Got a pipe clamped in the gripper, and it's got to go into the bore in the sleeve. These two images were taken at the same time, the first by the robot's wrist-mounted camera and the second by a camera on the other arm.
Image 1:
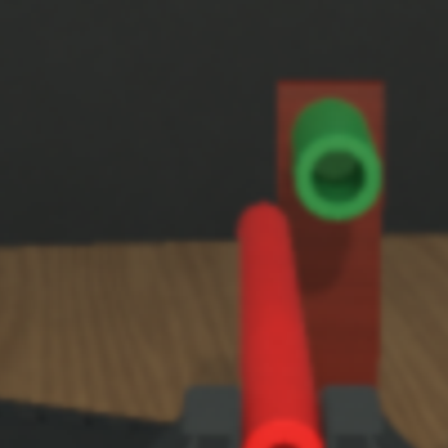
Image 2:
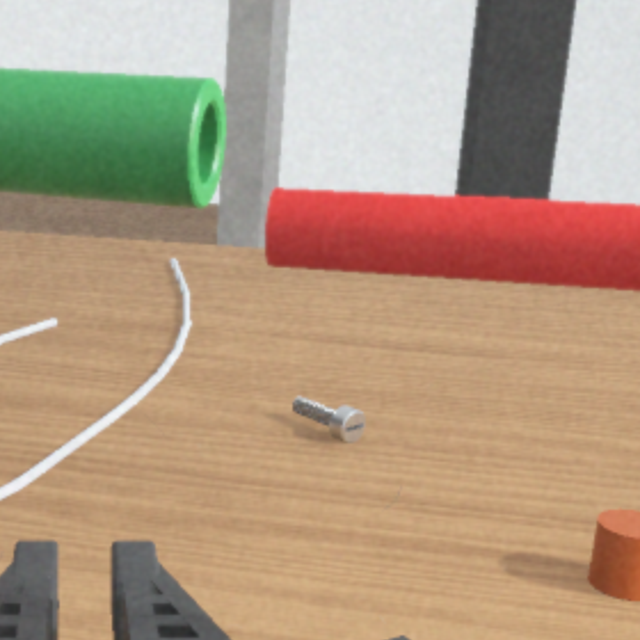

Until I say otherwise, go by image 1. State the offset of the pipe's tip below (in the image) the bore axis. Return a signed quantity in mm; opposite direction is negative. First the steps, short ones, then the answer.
Tip at (263, 229), bore at (338, 178)
Gap along the axis ≈ 11.5 mm
Pushed straight in, it lands at (263, 214)
Its miss has a component of 36.0 px toward the bottom of the picture
Scale that way ≈ 5.33 px/mm
Offset = 36.0 / 5.33 = 6.8 mm
Final answer: 6.8

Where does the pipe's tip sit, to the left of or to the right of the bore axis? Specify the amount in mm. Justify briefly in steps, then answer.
Tip at (263, 229), bore at (338, 178)
Gap along the axis ≈ 11.5 mm
Pushed straight in, it lands at (263, 214)
Its miss has a component of 74.6 px left
Scale that way ≈ 5.46 px/mm
Offset = 74.6 / 5.46 = 13.7 mm
Final answer: 13.7 mm left

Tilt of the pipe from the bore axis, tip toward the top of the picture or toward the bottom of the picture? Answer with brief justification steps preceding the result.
Tip at (263, 229)
50 mm back along its center line: (269, 300)
If it were straight, that would be at (262, 309)
The difference has a component of 9.0 px toward the top of the picture
At about 6.56 px/mm, that's 9.0 / 6.56 = 1.4 mm
Its rear end leans asin(1.4 / 50) = 2° that way, so its tip points toward the bottom of the picture
Final answer: down

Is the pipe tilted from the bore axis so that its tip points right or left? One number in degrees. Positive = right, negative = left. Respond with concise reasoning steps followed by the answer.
Tip at (263, 229)
50 mm back along its center line: (269, 300)
If it were straight, that would be at (262, 309)
The difference has a component of 7.3 px right
At about 6.81 px/mm, that's 7.3 / 6.81 = 1.1 mm
Its rear end leans asin(1.1 / 50) = 1° that way, so its tip points left
Final answer: -1

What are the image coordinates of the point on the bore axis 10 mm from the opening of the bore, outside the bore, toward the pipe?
(340, 189)

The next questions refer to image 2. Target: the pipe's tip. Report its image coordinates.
(273, 227)

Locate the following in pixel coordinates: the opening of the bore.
(209, 144)

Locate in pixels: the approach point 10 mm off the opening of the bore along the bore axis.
(290, 149)

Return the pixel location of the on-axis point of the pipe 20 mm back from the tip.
(458, 237)

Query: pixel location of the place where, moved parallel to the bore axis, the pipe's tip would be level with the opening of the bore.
(175, 218)
